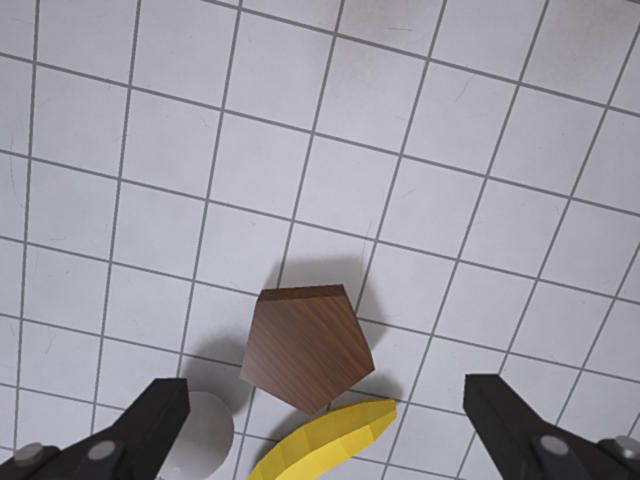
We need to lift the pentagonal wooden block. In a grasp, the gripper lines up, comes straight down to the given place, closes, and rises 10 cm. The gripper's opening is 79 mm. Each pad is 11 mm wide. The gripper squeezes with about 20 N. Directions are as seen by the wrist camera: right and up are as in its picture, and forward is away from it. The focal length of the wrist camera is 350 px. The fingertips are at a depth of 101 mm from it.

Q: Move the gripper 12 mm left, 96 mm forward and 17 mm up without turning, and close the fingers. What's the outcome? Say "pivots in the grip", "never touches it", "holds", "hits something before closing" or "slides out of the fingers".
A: holds

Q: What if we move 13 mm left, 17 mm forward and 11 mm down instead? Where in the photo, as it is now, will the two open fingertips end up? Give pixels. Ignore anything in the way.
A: (169, 405) and (404, 402)

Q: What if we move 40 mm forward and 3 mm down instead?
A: (226, 357) and (422, 354)
